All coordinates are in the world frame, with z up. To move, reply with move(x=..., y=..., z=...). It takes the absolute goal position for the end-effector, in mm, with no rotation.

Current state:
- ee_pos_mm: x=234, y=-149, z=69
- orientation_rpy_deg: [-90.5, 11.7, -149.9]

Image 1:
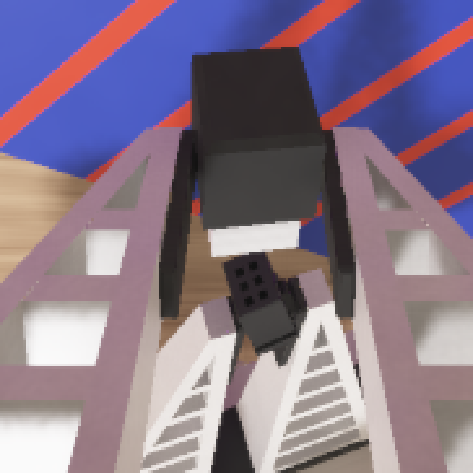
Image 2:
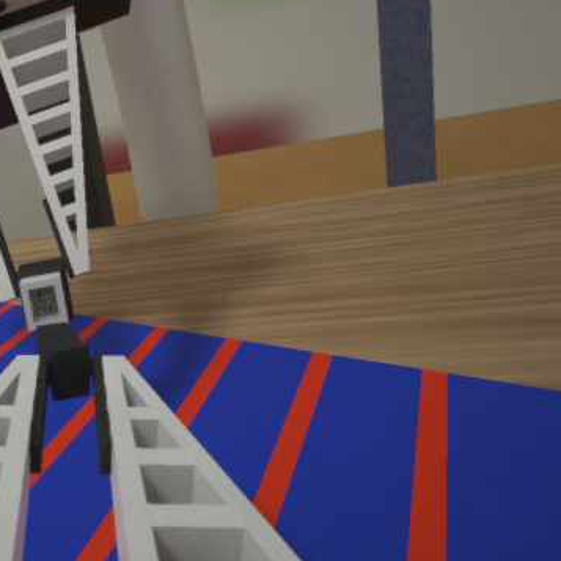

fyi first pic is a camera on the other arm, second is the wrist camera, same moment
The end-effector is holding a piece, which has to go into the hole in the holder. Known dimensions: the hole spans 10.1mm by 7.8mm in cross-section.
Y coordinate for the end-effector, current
-149 mm
